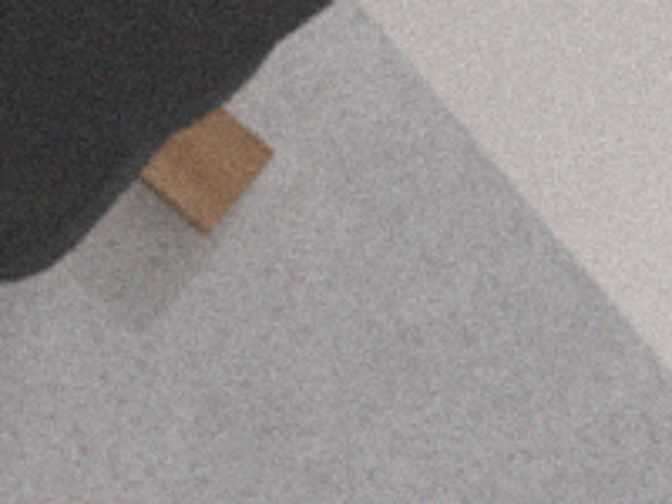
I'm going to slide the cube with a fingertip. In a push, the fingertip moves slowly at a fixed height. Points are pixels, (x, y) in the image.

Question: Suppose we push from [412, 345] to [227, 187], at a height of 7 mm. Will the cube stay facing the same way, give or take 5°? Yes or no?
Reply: Yes
